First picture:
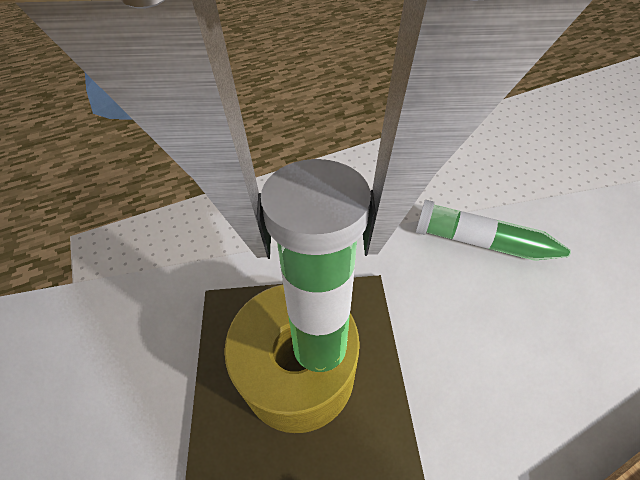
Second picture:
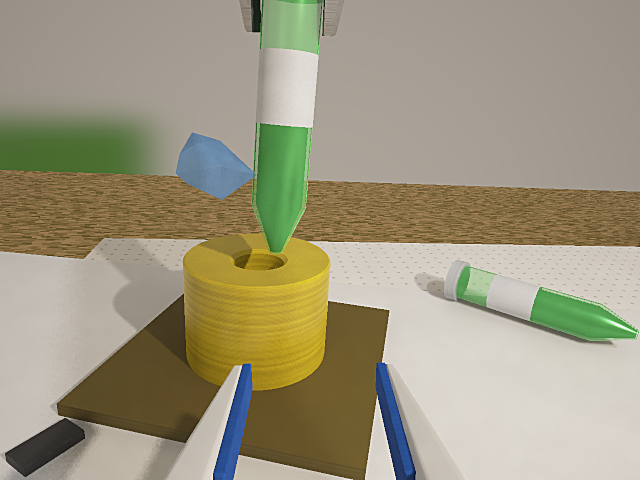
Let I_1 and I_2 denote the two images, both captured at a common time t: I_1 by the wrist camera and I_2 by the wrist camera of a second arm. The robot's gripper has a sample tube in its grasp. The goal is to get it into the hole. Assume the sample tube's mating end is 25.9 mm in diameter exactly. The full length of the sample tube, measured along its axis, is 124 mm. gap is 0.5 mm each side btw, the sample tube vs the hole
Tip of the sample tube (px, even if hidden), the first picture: (320, 364)
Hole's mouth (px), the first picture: (295, 347)
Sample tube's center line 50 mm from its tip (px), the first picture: (319, 319)
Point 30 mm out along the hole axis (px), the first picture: (290, 326)
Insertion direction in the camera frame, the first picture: [0.02, 0.59, 0.80]
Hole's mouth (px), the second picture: (258, 259)
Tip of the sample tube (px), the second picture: (275, 252)
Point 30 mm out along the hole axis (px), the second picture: (259, 204)
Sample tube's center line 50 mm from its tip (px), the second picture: (282, 149)
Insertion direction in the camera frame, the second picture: [-0.06, 0.94, 0.33]
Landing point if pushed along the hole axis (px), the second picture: (275, 273)
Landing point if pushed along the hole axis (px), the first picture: (320, 371)

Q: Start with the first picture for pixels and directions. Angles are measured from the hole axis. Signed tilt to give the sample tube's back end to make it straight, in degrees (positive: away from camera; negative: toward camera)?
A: -4°

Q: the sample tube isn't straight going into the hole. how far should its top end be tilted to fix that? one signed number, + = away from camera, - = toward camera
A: -4°

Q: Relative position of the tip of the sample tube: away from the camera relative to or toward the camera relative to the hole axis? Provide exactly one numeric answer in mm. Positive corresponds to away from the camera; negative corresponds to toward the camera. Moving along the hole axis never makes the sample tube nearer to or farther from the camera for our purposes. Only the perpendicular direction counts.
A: -16.0

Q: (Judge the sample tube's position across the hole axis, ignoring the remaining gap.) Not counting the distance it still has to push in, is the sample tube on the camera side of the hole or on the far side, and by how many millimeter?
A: On the camera side, 16.0 mm.

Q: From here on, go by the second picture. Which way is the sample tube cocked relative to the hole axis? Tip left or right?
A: Left

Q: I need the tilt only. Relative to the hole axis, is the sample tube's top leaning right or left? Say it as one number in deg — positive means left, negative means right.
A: -2
